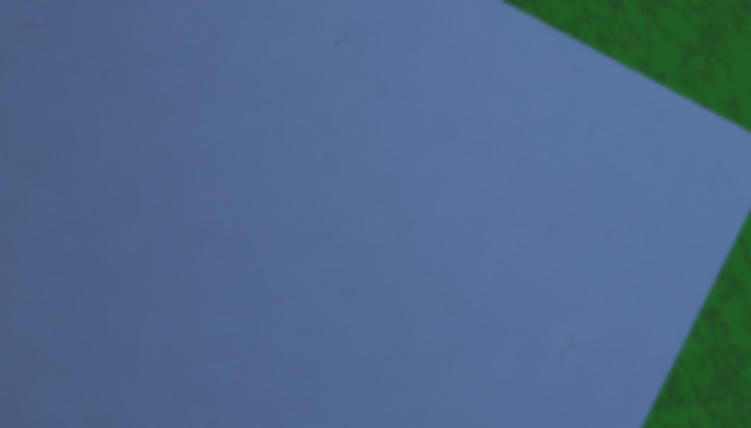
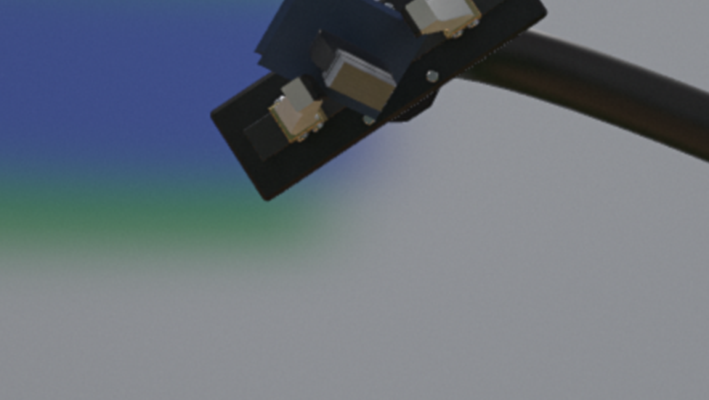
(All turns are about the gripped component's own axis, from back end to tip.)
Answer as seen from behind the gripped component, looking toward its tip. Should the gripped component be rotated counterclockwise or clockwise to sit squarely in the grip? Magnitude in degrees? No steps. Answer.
counterclockwise, 27°

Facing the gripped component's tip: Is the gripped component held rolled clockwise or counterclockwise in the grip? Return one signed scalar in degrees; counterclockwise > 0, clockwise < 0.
27

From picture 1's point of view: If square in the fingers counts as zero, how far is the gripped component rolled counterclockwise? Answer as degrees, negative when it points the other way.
-27

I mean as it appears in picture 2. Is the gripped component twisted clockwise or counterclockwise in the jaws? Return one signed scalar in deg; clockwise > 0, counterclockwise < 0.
-27
